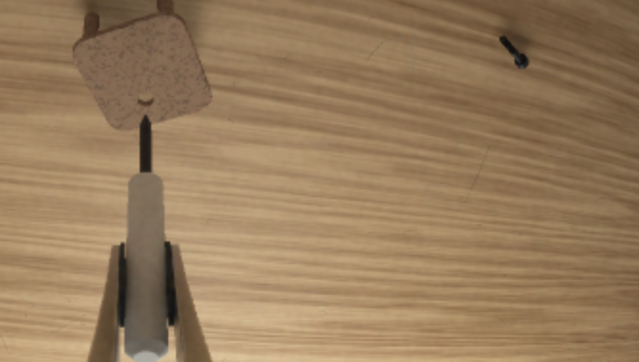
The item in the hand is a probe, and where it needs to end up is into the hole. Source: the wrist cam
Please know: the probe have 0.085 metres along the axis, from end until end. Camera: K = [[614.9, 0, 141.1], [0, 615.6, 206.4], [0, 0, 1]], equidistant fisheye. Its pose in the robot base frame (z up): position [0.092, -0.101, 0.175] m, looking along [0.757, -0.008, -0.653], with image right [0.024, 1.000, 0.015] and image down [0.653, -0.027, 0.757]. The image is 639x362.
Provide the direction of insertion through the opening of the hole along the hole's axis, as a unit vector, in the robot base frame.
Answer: [0.00, 0.00, -1.00]

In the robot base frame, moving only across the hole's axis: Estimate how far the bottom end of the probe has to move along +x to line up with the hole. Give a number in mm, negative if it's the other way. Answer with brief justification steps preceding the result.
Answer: Move right ≈ 0.2 mm, along [0.00, 1.00, 0.00]
Move farther from the camera ≈ 3.7 mm, along [1.00, 0.00, 0.00]
x: 0.2 × 0.0 + 3.7 × 1.0 = 3.7 mm
Answer: 3.7

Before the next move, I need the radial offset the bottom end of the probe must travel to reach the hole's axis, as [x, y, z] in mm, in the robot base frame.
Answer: [3.7, 0.2, 0.0]

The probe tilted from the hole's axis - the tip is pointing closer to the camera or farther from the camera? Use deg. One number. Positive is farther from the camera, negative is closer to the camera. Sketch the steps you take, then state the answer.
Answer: If it were straight, the probe would be seen about 41° from end-on
It's seen about 36° from end-on
Its rear end leans 41 - 36 = 5° closer to the camera, so its tip points farther from the camera
Answer: 5

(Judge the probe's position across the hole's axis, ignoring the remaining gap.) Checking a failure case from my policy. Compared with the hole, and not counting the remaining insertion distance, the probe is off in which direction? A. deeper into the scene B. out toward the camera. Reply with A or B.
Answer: B

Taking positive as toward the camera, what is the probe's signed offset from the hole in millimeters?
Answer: +3.7 mm

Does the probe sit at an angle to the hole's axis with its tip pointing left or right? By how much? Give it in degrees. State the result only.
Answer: 1° right
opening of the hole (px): (145, 99)
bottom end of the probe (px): (145, 114)
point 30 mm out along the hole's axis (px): (147, 165)
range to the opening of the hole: 19.9 cm
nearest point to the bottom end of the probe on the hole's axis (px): (146, 123)
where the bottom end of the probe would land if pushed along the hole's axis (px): (144, 90)
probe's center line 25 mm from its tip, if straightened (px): (147, 173)
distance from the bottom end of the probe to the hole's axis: 3.7 mm
